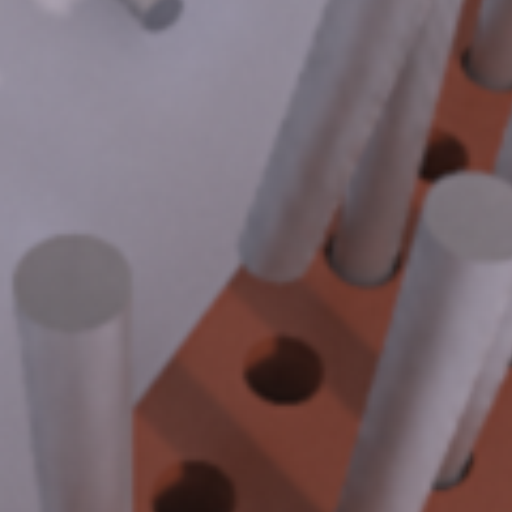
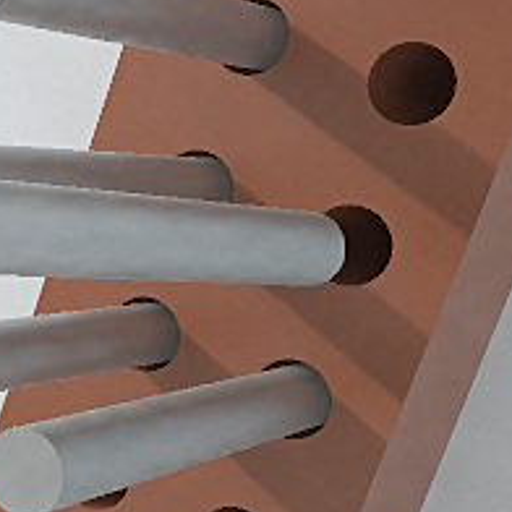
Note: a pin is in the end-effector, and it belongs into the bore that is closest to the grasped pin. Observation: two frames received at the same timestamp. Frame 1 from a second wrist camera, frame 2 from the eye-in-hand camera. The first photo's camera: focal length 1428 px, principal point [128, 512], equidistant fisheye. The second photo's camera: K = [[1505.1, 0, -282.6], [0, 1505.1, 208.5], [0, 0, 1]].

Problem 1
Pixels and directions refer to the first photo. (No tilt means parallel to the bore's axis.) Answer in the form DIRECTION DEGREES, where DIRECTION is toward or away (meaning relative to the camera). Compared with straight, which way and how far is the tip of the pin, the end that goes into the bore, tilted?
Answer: away 3

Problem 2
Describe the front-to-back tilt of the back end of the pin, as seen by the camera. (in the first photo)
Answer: Leaning toward the camera

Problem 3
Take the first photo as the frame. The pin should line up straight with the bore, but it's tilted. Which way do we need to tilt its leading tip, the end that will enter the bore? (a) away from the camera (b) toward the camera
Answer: b

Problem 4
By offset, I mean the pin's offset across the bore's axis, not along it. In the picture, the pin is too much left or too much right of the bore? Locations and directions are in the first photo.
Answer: Too much left

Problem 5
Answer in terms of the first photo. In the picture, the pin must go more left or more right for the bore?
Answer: More right

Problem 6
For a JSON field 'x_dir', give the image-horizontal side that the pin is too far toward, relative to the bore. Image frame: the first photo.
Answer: left

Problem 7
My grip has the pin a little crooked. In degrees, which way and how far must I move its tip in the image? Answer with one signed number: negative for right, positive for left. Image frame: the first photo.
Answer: -8°
